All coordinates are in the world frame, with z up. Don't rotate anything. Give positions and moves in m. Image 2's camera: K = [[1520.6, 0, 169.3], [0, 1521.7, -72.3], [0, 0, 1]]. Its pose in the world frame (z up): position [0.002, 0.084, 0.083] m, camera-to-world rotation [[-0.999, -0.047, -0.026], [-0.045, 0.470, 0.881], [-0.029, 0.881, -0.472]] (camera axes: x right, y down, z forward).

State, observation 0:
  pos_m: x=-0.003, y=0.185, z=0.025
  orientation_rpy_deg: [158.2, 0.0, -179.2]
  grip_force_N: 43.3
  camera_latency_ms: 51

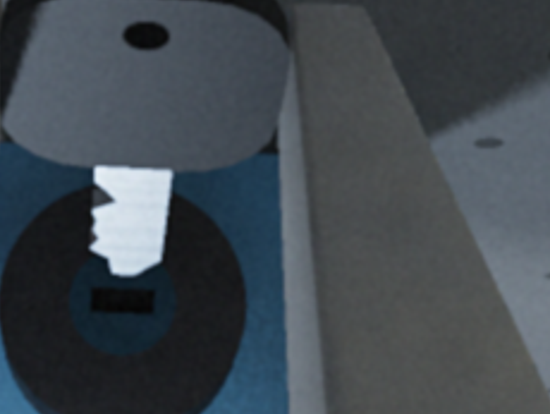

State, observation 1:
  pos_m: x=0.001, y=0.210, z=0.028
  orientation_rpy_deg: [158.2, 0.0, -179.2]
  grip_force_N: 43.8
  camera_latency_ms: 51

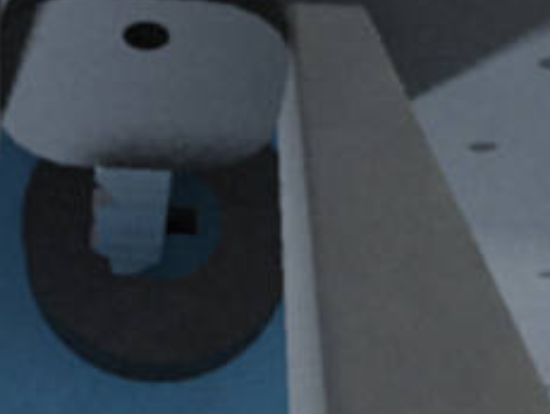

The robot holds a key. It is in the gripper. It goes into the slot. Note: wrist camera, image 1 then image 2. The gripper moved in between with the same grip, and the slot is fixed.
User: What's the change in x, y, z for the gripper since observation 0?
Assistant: x=0.004, y=0.025, z=0.003
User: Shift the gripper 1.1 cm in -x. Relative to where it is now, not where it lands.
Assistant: x=-0.011, y=0.000, z=0.000
